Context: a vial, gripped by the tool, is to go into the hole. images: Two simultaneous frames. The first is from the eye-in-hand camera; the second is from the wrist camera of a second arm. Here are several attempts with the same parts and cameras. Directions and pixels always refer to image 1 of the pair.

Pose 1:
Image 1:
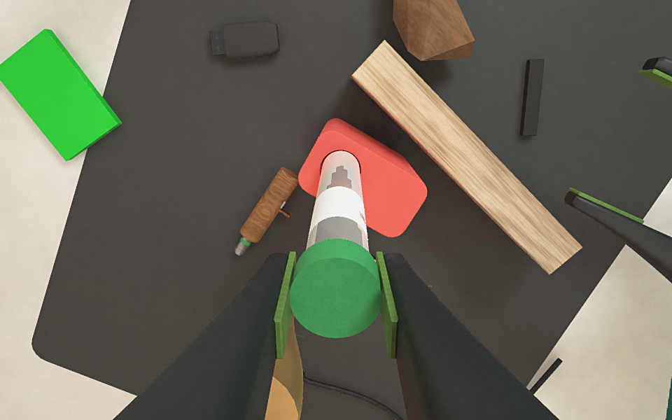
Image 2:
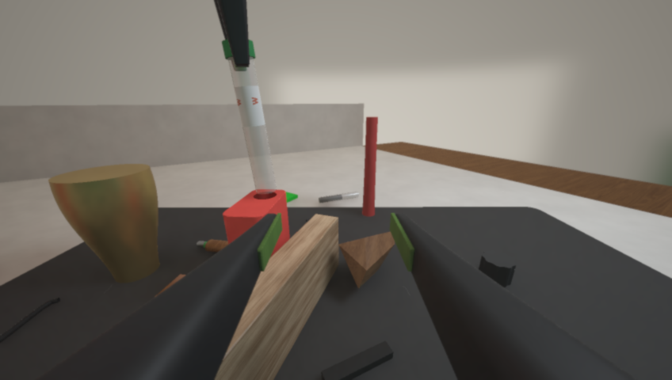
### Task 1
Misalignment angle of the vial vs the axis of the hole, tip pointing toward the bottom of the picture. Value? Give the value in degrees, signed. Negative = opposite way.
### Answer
-4
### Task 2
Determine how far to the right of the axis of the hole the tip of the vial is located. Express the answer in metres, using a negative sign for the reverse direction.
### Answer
0.0002
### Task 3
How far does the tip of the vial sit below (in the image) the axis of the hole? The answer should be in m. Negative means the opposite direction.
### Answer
-0.0018
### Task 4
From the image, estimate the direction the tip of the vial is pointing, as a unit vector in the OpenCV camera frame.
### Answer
[0.02, -0.35, 0.94]

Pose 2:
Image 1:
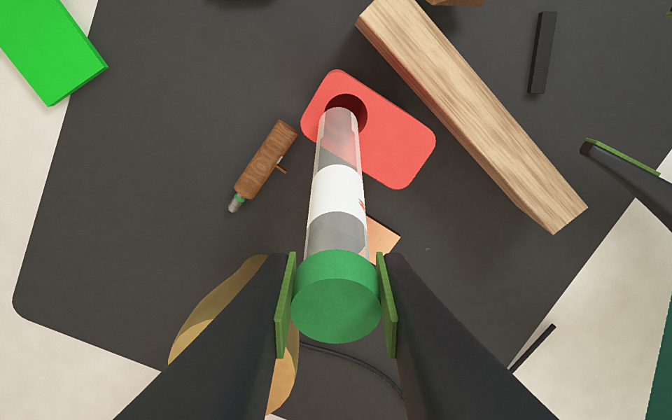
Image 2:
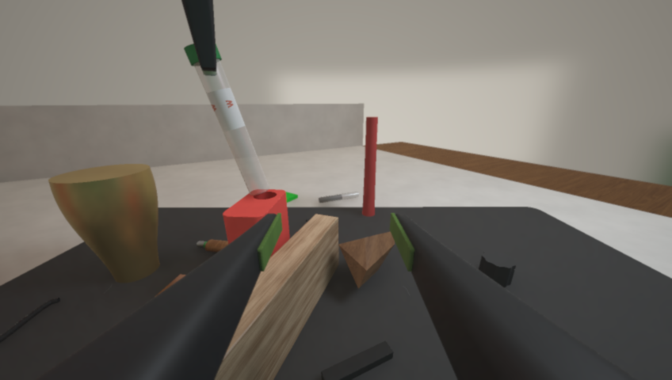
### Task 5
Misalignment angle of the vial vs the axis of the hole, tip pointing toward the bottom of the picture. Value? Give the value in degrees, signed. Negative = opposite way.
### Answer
-14
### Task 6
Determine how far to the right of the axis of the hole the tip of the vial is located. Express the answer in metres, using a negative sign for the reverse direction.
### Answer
-0.0035
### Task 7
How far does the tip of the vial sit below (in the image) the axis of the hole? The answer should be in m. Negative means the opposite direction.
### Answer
0.0036
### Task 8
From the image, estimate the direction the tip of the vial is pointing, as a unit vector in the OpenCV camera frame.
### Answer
[0.01, -0.54, 0.84]
